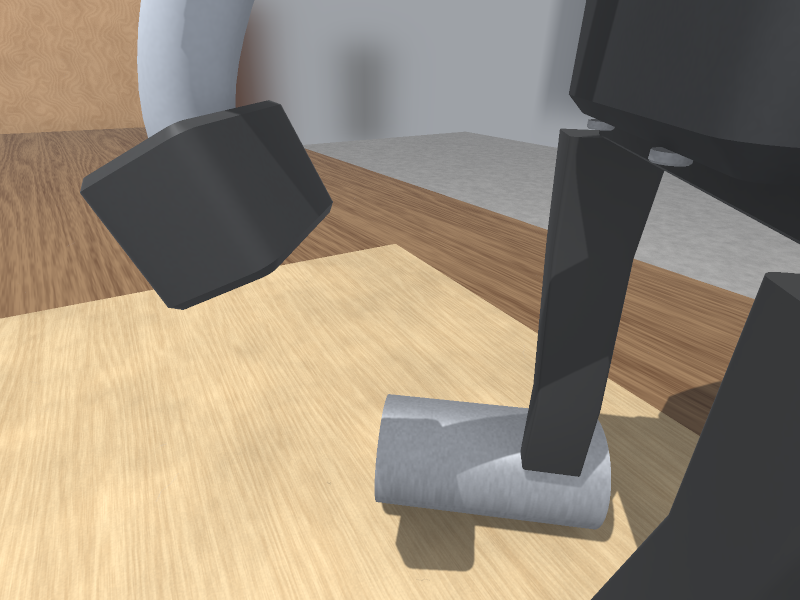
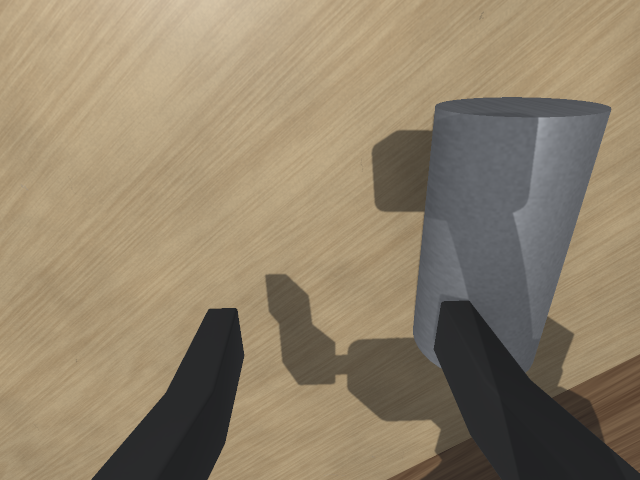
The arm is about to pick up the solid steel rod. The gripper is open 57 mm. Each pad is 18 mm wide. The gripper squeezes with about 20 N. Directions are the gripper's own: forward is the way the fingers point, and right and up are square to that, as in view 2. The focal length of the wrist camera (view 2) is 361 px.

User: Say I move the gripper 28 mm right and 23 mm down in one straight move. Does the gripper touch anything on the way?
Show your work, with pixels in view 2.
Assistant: Path of the gripper's tip: (339, 330) to (427, 383)
Height above the table: 38 mm to 38 mm
After 3 mm, a finger hits the solid steel rod at (476, 308).
Answer: Yes.

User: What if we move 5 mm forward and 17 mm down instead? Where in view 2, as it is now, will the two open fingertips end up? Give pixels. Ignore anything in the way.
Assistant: (249, 364) and (425, 358)

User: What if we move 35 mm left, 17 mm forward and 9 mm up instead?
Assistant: (137, 278) and (316, 273)

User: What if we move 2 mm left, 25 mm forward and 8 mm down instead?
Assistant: (249, 303) and (407, 298)
